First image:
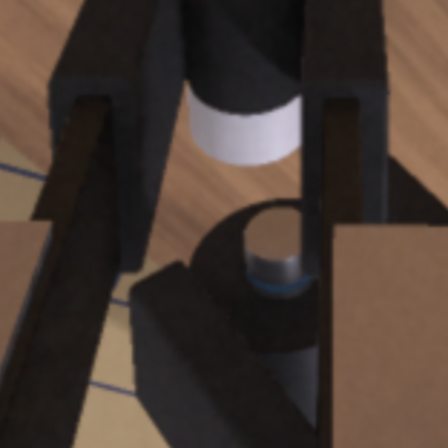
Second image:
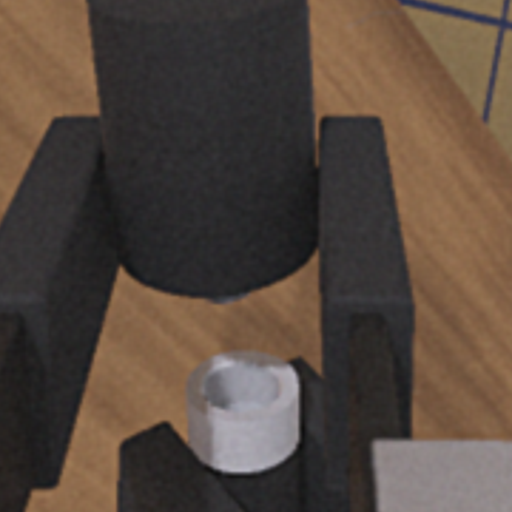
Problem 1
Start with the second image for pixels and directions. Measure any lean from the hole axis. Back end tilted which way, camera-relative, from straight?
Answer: Toward the camera.
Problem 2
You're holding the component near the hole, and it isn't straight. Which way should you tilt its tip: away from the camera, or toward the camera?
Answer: toward
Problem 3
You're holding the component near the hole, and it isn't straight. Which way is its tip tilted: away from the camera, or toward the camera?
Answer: away
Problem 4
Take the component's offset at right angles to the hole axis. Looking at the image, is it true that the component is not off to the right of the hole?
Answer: Yes
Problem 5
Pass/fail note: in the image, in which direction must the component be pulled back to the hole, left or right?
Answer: Right
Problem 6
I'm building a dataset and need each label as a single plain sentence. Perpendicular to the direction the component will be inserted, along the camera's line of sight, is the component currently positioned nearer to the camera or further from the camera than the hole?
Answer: It is positioned nearer to the camera.
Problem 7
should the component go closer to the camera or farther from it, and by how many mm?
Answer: farther from the camera, 3.1 mm
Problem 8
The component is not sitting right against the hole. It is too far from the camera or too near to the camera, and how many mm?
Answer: Too near to the camera, by 3.1 mm.
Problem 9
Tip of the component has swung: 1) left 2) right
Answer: 2
